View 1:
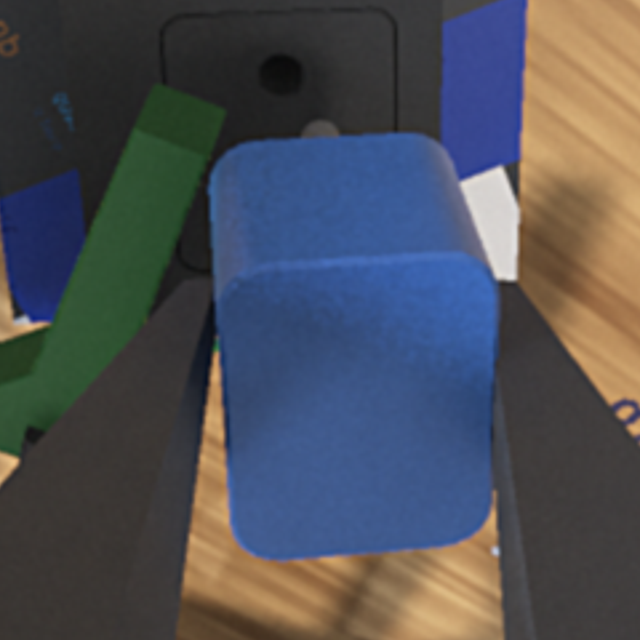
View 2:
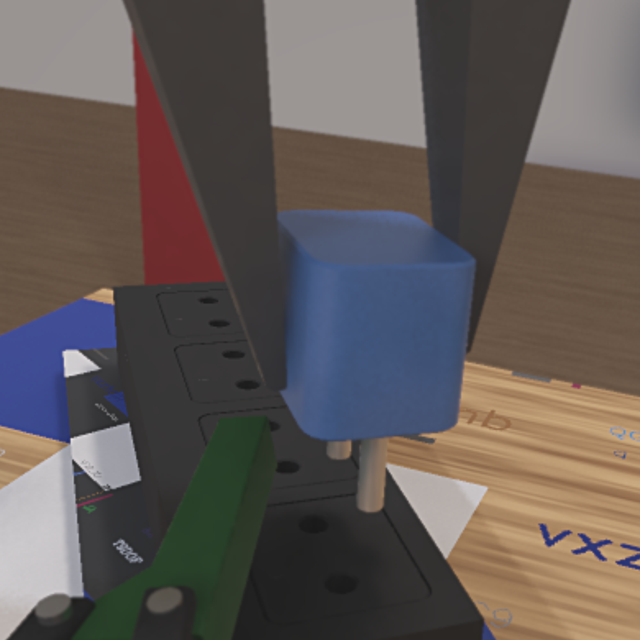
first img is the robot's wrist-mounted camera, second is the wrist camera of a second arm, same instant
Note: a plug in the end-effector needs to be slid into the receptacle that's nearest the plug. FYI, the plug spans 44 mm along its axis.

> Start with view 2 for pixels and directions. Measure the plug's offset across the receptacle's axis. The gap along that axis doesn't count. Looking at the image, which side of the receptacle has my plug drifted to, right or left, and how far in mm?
Right, 4.2 mm

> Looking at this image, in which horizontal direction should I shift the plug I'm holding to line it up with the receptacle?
To the left.

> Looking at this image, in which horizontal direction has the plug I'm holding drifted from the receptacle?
To the right.

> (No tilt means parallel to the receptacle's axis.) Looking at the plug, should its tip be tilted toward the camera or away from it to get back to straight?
away

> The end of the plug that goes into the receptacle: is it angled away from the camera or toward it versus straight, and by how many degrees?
Toward the camera, 2°
